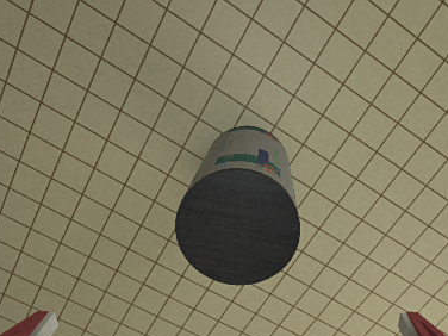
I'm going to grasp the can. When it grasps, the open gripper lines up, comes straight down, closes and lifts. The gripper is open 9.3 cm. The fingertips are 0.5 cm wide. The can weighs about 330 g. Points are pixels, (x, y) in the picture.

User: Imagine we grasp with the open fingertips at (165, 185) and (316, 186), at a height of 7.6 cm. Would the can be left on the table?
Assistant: No
